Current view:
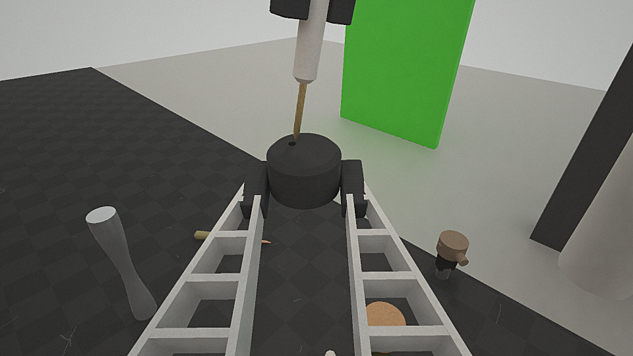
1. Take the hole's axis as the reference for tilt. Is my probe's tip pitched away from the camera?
No.
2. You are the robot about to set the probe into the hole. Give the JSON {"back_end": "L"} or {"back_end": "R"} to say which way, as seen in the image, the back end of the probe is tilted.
{"back_end": "R"}
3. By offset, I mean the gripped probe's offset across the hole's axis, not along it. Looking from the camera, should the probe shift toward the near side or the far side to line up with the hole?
Near side
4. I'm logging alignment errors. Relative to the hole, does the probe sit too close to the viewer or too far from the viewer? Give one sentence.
It sits too far from the viewer.
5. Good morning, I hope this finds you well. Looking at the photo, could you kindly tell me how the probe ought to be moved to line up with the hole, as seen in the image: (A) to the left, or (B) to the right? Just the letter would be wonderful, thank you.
A
